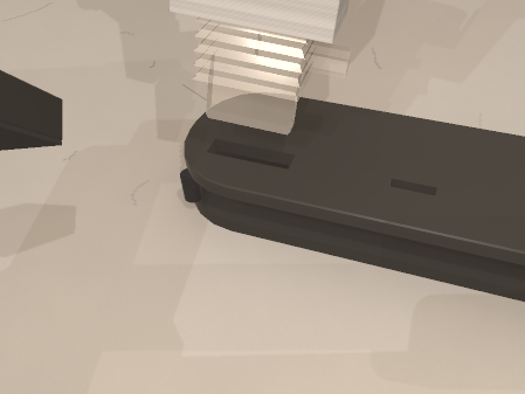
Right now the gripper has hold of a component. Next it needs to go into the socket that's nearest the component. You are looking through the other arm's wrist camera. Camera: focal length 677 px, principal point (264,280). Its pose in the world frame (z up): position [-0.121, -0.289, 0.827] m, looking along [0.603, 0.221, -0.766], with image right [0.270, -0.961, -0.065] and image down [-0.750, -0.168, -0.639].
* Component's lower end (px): (249,122)
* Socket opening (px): (250,153)
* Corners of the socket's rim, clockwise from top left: (215,138), (295,154), (287,169), (206,152)
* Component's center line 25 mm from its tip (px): (260,22)
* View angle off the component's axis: 64.4°
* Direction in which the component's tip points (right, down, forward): [-0.12, 0.77, 0.62]
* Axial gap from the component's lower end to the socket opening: 11 mm
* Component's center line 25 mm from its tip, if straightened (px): (240,31)
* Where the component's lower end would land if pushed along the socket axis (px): (252,157)

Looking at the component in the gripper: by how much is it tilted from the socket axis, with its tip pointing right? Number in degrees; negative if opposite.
-11.2

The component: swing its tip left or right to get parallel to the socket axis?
Right

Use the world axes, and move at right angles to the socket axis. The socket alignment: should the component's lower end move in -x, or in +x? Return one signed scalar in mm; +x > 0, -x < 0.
1

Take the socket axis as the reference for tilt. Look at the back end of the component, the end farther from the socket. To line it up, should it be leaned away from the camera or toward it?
Toward it

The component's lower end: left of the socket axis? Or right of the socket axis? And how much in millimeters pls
Right, 1 mm

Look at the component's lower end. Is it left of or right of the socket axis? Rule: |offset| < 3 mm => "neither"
neither

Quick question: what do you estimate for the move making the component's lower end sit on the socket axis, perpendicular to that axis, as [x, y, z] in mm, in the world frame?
[1.4, 1.1, 0.0]

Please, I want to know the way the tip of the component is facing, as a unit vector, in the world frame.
[-0.24, 0.12, -0.96]

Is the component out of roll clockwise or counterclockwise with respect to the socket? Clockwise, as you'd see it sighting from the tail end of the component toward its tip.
Counterclockwise

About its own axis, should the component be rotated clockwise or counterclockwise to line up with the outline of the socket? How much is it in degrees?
Clockwise, 7.6°

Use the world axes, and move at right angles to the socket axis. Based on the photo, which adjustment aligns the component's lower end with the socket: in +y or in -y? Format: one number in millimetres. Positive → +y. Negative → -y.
1

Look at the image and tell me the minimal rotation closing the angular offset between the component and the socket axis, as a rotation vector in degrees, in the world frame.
[-7, -14, 0]

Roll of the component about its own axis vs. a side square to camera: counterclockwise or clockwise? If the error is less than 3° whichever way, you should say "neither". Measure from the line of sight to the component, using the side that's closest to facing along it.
Clockwise

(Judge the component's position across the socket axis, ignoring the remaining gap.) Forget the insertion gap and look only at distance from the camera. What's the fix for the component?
Move it away from the camera.
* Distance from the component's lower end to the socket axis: 2 mm
